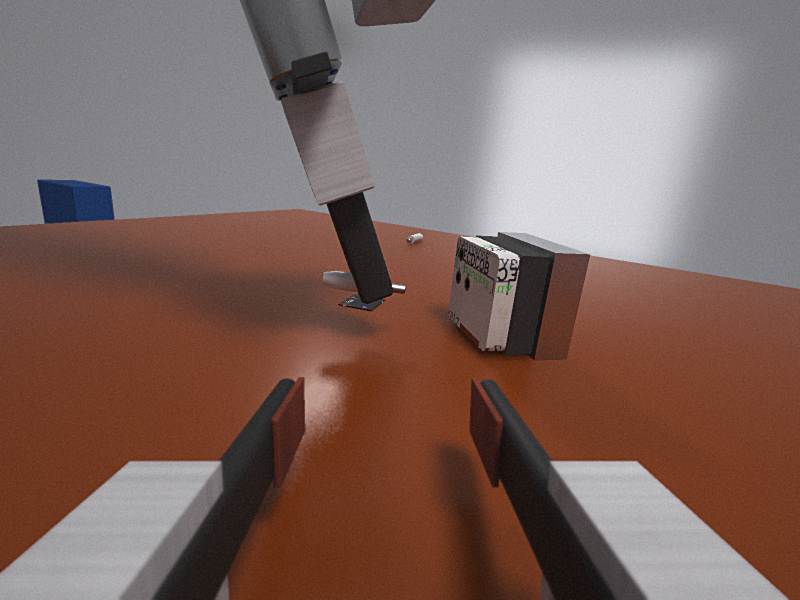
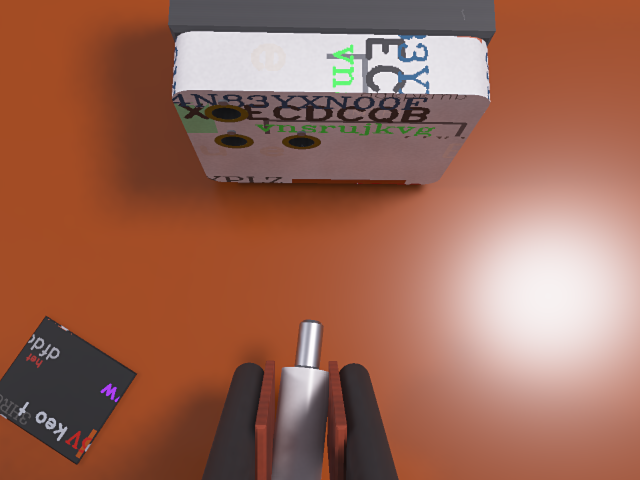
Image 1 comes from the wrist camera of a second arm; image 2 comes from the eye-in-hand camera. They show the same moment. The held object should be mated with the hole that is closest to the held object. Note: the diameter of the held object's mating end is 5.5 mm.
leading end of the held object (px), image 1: (405, 289)
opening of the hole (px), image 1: (467, 283)
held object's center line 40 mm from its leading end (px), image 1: (339, 280)
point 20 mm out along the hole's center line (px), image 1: (437, 283)
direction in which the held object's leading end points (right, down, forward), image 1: [0.98, 0.13, 0.18]
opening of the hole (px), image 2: (301, 142)
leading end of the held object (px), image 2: (312, 321)
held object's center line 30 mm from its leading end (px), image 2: (296, 462)
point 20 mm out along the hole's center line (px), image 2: (300, 226)
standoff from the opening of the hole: 41.0 mm
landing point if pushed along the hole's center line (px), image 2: (313, 148)
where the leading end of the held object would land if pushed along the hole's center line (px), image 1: (468, 290)
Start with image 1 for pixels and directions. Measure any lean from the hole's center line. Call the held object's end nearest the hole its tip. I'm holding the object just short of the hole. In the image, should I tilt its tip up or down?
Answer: Up
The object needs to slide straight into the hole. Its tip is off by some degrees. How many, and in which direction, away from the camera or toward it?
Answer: 4 degrees, toward the camera.
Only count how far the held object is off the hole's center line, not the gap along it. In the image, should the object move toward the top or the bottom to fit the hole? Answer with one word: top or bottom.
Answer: top
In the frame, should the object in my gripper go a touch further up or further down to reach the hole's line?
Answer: up
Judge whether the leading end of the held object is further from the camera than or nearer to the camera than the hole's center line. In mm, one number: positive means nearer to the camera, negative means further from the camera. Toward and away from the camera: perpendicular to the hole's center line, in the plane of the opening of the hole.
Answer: +1.6
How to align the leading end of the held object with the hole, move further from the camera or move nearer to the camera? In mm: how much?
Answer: further, 1.6 mm
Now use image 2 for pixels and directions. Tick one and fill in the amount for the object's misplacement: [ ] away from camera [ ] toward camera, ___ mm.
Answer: Away from camera, 3.7 mm
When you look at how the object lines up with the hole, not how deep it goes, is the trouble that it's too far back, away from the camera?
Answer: Yes
